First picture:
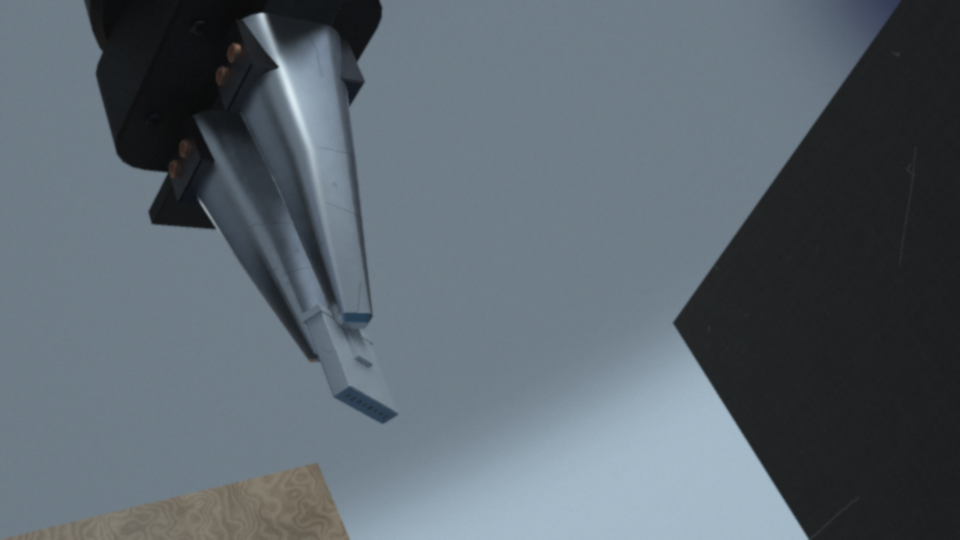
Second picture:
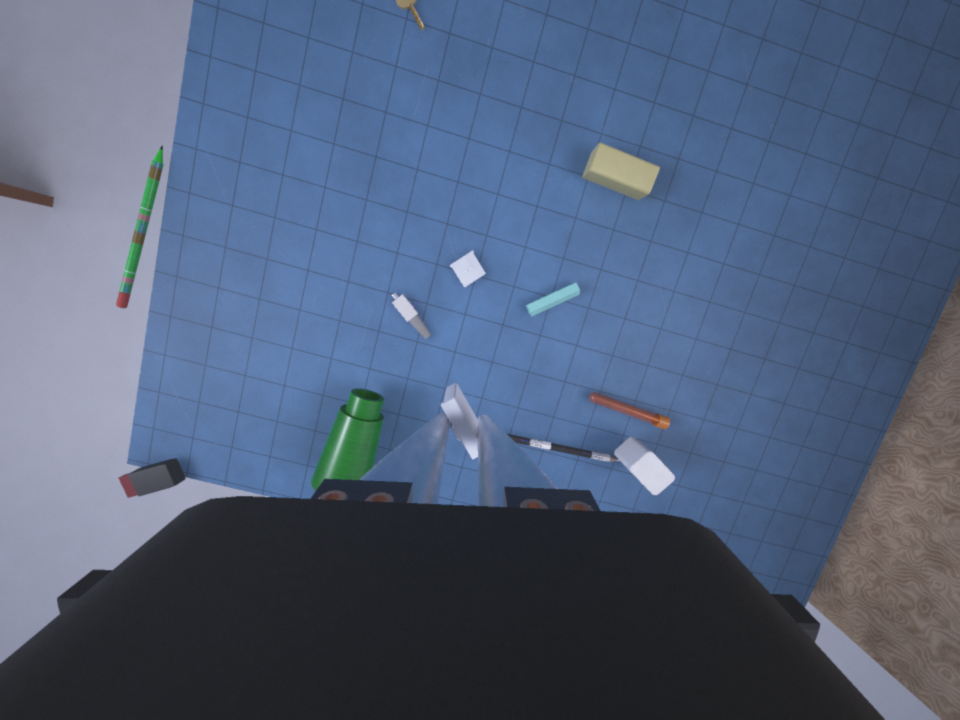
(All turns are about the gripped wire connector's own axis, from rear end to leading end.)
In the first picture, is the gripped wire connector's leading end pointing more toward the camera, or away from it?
toward
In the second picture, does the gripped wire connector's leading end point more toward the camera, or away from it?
away
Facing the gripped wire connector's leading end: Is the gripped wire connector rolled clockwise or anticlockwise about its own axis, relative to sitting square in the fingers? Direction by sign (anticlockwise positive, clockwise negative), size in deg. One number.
-31
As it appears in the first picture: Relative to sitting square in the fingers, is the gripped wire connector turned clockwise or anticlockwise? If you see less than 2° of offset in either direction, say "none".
clockwise
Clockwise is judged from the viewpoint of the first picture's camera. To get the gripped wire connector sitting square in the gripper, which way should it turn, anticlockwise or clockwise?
anticlockwise
